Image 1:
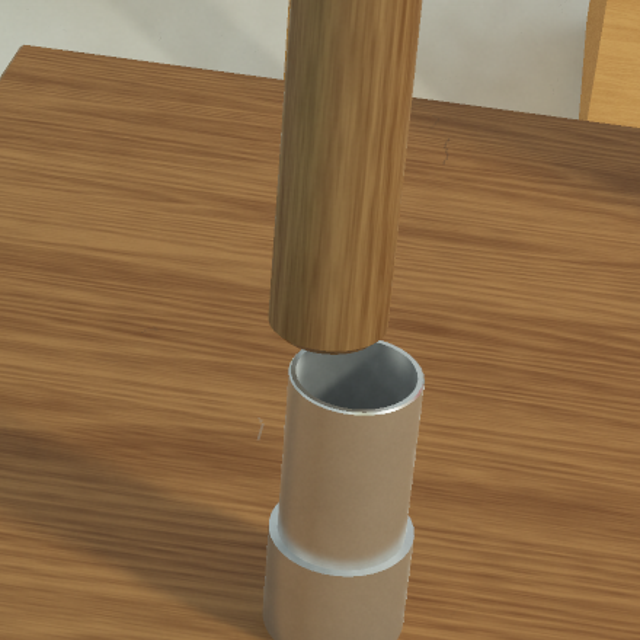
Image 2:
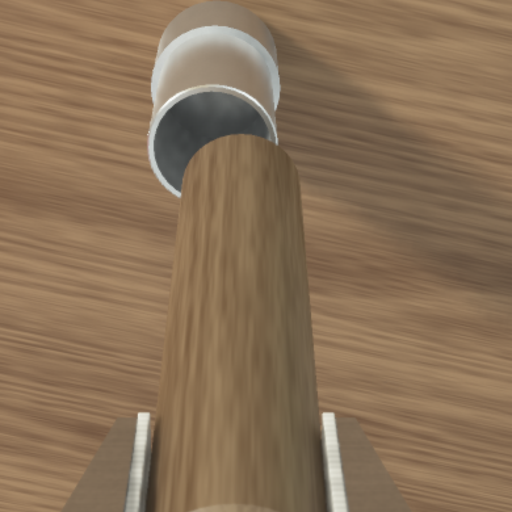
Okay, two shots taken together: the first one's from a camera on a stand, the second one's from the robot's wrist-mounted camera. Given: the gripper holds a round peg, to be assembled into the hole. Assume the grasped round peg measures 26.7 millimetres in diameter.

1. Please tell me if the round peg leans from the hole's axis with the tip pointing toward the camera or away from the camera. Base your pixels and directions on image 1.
Toward
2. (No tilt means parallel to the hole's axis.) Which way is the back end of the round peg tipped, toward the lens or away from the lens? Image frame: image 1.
Away from the lens
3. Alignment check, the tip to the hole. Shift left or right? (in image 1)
Right
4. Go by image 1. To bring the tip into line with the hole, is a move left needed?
No
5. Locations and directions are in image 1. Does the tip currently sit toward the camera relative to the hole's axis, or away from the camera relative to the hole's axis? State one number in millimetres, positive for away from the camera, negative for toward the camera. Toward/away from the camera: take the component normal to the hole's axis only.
+4.8
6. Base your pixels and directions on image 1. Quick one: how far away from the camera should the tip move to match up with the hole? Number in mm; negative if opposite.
-4.8
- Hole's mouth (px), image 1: (356, 373)
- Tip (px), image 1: (327, 328)
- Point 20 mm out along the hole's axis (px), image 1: (364, 298)
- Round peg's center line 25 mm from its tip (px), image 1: (336, 228)
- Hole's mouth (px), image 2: (212, 147)
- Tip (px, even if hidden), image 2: (241, 183)
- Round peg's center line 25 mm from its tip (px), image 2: (240, 238)
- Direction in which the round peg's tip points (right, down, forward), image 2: [0.01, -0.42, 0.91]
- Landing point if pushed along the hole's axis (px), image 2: (241, 171)
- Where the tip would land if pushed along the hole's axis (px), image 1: (324, 358)
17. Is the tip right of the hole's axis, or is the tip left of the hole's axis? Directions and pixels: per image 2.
Right
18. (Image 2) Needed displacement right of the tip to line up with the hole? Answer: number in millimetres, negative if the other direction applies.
-6.8
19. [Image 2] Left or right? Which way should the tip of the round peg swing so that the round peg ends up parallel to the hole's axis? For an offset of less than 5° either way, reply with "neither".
neither
